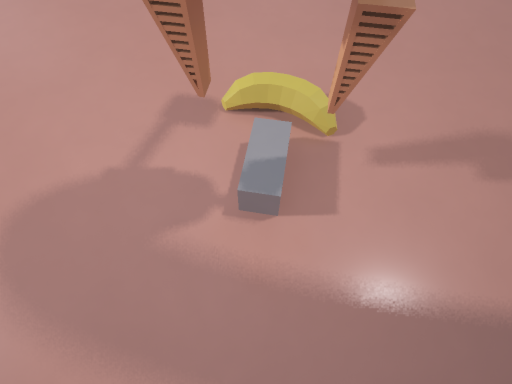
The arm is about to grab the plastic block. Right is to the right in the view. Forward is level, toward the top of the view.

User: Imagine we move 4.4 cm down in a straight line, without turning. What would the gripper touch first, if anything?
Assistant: Nothing
